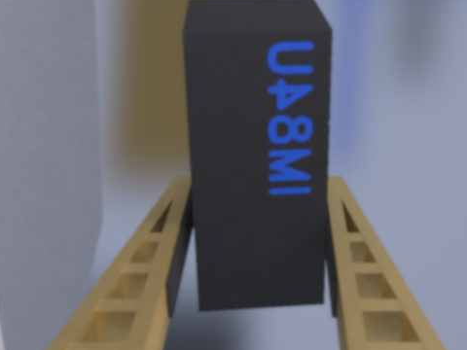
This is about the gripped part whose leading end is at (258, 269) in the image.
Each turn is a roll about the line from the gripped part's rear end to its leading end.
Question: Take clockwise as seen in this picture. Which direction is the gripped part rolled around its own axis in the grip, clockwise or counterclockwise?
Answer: Counterclockwise
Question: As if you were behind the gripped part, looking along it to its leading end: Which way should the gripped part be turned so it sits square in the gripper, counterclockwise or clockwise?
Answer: Clockwise
